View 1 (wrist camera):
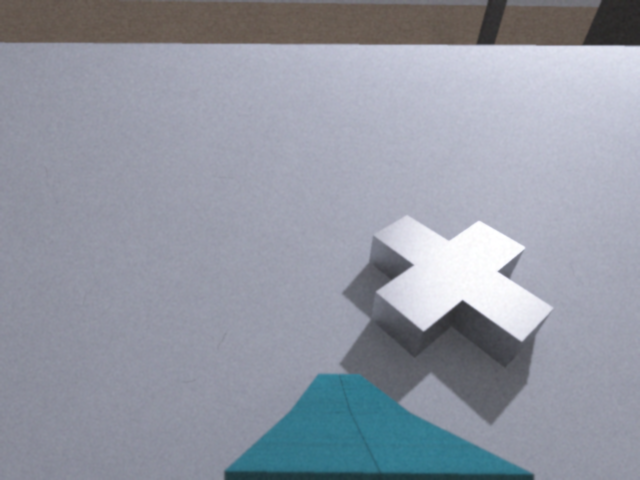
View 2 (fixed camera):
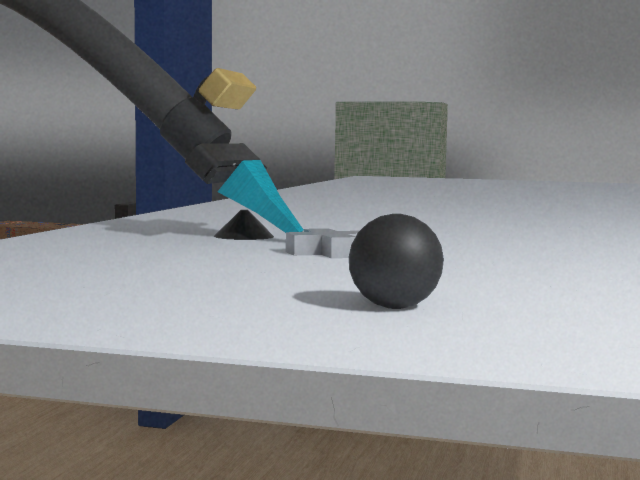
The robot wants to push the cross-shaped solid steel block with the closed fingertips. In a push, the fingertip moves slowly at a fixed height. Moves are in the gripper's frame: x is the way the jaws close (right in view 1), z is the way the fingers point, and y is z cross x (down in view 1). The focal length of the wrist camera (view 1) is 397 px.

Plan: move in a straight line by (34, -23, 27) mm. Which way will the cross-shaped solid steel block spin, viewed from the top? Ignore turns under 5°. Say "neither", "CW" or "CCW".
neither

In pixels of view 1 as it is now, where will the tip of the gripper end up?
(416, 309)

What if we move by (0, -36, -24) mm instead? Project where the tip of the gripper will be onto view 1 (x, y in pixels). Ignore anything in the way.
(346, 295)

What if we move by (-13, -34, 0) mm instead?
(304, 290)
